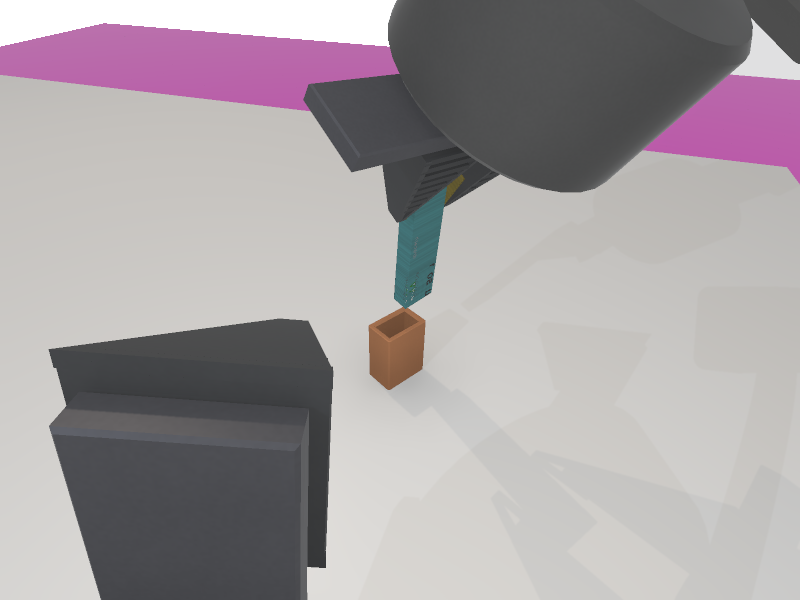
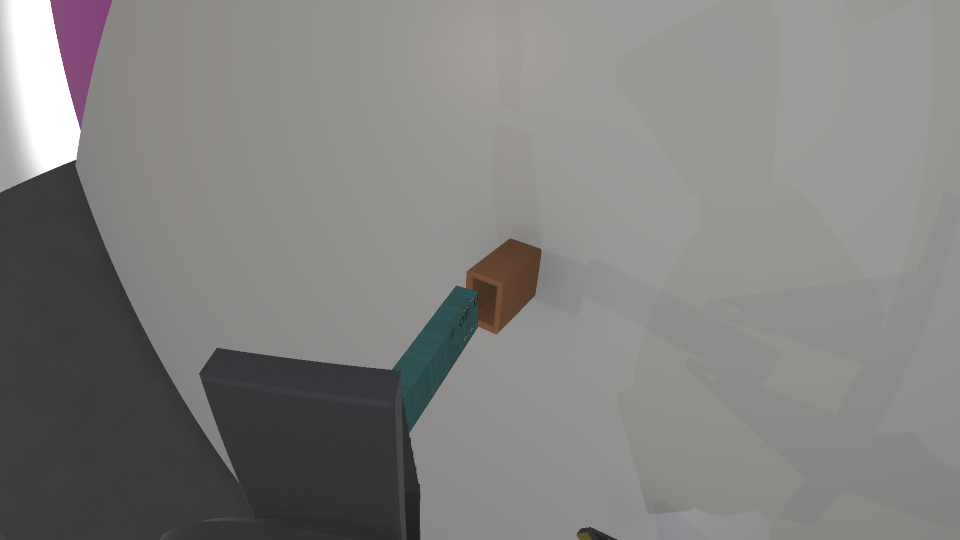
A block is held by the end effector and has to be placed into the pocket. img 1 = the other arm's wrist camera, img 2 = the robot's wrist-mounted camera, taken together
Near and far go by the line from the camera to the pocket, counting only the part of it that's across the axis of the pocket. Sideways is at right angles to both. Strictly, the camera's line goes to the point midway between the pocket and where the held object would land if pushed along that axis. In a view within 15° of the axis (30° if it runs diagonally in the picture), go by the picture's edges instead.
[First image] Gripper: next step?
Tilt the block's tail end 2° left and 10° away from the camera, pivoting on its tip. Shift the block 6.9 mm left and 3.8 mm toward the camera. Then guide it straight in.

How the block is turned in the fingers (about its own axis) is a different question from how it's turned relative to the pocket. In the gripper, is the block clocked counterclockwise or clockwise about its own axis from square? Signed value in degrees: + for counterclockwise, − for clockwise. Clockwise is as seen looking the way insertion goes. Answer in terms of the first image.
1

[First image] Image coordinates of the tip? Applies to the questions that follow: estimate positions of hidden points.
(412, 297)

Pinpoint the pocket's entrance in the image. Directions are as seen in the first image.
(397, 322)

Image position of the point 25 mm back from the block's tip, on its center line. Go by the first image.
(416, 258)

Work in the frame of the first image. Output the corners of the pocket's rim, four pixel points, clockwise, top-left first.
(375, 325), (404, 309), (418, 320), (389, 336)

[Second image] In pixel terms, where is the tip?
(468, 305)

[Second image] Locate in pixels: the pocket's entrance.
(482, 303)

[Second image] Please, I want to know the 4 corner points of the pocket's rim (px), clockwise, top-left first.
(471, 278), (495, 287), (491, 327), (469, 317)

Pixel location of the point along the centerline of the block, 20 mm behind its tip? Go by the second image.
(442, 341)

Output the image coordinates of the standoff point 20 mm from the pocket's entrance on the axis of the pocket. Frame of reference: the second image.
(452, 329)

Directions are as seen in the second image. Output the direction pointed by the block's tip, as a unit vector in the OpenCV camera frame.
[0.40, -0.54, 0.74]

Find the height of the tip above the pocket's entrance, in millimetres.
13.2 mm

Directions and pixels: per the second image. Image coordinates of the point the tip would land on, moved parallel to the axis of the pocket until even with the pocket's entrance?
(487, 288)

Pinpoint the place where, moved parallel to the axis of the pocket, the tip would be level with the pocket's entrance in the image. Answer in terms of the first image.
(411, 318)
